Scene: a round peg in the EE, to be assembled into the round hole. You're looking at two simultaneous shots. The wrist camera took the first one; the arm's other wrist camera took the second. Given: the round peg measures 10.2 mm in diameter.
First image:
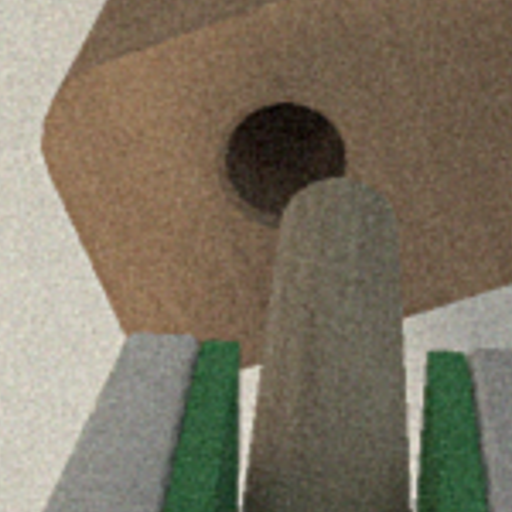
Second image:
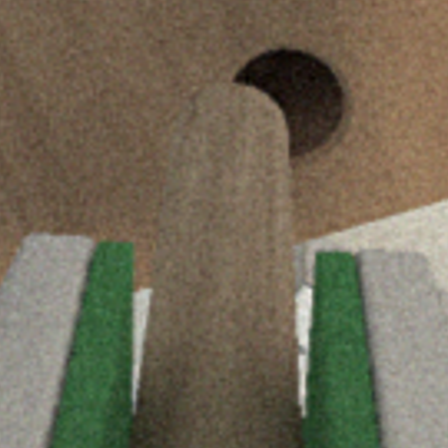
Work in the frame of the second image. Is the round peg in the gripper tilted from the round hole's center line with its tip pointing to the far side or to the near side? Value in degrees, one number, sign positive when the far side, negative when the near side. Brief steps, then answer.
If it were straight, the round peg would be seen about 23° from end-on
It's seen about 23° from end-on
Its rear end leans 23 - 23 = 0°
Final answer: 0
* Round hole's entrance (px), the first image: (286, 164)
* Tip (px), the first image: (339, 234)
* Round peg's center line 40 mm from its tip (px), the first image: (327, 485)
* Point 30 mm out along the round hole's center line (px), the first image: (275, 304)
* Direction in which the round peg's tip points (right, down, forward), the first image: [0.02, -0.45, 0.89]
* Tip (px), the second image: (230, 137)
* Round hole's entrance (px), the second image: (285, 107)
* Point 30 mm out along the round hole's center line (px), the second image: (283, 249)
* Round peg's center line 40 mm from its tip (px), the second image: (219, 382)
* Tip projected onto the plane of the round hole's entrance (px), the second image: (235, 88)
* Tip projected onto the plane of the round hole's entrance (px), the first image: (338, 182)
